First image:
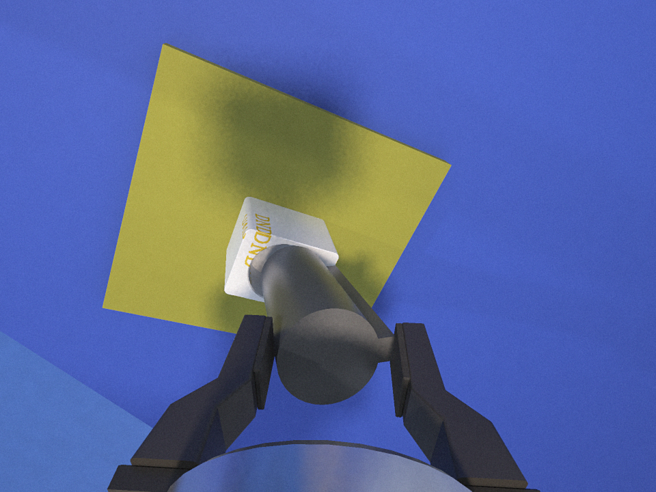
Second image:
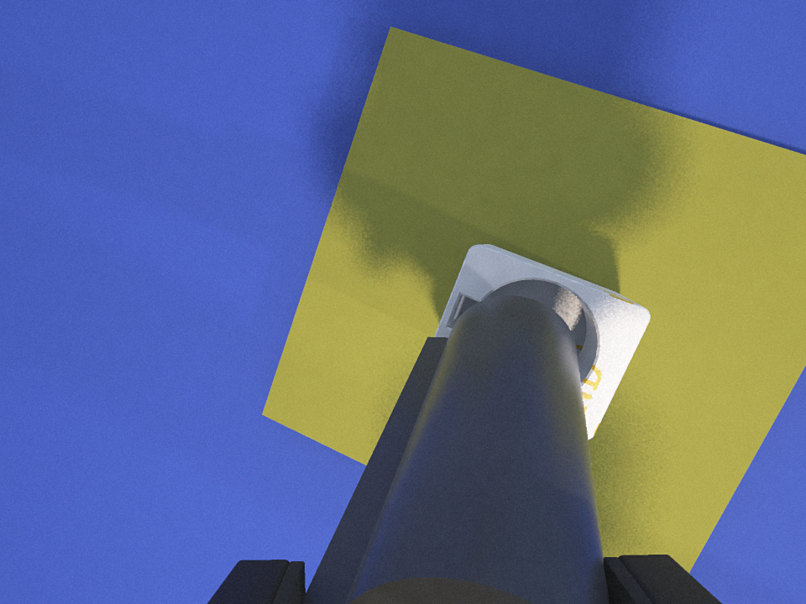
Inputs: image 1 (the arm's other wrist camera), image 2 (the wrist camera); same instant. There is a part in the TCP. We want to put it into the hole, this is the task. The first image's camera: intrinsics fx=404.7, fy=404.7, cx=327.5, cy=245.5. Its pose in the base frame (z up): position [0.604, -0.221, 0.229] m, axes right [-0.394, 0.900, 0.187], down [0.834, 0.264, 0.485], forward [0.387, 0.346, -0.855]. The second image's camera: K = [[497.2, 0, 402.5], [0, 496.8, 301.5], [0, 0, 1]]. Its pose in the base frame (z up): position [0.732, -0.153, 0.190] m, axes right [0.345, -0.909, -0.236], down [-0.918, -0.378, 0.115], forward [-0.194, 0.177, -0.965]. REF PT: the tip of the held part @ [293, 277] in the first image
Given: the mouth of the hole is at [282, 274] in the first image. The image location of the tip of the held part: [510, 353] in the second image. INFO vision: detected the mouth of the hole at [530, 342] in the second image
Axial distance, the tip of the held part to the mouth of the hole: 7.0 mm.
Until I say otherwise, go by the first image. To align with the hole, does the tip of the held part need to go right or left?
left

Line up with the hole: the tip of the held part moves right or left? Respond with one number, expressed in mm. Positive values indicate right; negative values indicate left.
-5
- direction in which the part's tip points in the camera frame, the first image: [-0.22, -0.23, 0.95]
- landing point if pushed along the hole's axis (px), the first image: [292, 270]
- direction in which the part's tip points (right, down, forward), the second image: [0.25, -0.37, 0.89]
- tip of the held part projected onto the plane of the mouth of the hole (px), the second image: [510, 348]

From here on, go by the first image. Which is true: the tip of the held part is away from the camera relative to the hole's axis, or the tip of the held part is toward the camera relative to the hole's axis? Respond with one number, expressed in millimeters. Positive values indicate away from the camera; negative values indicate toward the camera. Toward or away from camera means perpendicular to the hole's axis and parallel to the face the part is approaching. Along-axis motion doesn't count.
-1

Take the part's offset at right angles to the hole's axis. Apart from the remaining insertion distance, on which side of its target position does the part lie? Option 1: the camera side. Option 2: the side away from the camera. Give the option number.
1

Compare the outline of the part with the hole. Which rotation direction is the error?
Counterclockwise

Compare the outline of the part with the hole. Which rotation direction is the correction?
Clockwise
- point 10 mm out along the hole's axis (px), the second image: [531, 350]
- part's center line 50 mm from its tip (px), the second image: [493, 487]
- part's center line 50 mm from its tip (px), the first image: [311, 317]

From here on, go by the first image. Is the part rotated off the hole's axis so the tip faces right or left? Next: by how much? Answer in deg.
left, 3.8°

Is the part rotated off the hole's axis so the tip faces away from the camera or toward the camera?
away

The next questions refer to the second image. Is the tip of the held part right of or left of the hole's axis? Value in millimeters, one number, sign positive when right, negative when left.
-5

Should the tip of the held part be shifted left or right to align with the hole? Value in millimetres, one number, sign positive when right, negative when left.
5
